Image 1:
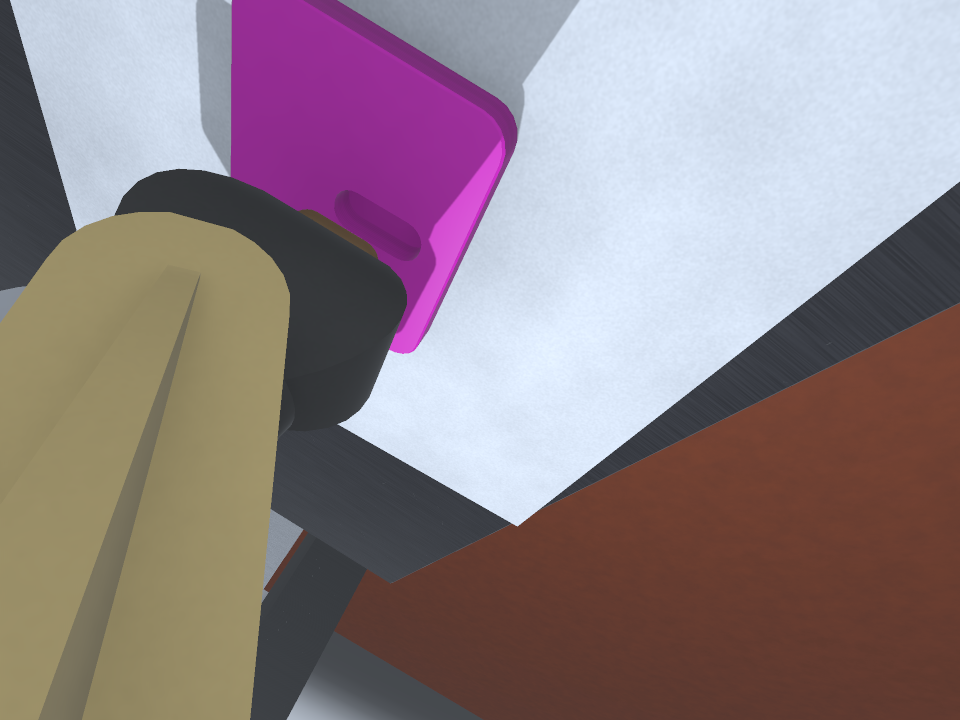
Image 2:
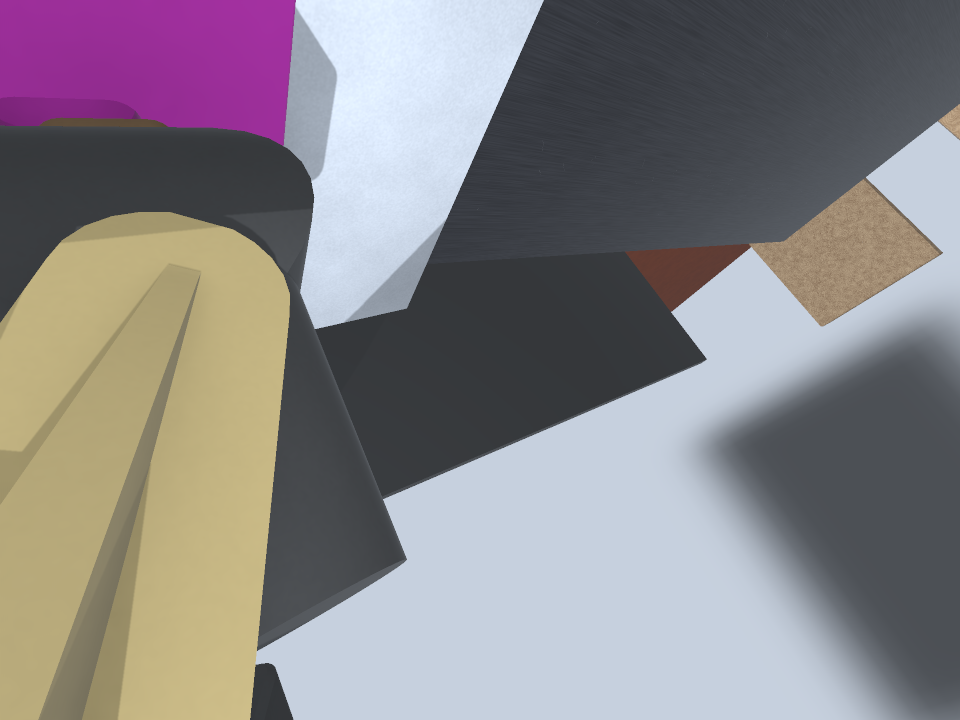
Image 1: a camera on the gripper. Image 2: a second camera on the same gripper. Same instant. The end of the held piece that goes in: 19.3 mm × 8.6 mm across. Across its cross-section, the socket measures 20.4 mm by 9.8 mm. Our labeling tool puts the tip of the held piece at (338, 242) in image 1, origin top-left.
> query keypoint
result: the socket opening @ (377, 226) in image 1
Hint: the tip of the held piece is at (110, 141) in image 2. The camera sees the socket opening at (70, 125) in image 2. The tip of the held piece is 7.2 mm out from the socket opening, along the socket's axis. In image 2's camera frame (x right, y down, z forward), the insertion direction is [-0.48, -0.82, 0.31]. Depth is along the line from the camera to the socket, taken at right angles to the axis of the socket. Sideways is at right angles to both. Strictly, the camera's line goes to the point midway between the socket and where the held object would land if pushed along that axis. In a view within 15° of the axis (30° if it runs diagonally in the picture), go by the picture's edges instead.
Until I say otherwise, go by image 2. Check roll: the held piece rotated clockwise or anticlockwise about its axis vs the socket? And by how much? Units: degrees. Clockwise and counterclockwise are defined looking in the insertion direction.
0°
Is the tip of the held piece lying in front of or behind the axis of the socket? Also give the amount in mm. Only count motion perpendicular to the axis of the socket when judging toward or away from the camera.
in front, 2 mm
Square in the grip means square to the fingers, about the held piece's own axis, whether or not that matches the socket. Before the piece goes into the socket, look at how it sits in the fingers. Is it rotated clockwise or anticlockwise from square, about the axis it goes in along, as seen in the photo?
It's rotated anticlockwise from square.
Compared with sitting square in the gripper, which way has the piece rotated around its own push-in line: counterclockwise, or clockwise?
It has rotated counterclockwise, by 5 degrees.
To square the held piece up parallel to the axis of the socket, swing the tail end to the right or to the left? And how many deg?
left, 1°
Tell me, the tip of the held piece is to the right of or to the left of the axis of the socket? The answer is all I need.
right
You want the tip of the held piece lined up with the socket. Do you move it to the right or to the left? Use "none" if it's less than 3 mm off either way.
left
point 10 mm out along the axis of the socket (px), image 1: (352, 250)
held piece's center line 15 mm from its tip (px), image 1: (293, 281)
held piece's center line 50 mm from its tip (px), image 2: (211, 403)
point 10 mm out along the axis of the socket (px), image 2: (85, 168)
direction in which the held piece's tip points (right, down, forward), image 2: [-0.49, -0.81, 0.31]
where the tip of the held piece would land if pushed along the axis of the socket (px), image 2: (99, 111)
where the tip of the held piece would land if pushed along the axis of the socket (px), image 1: (356, 226)
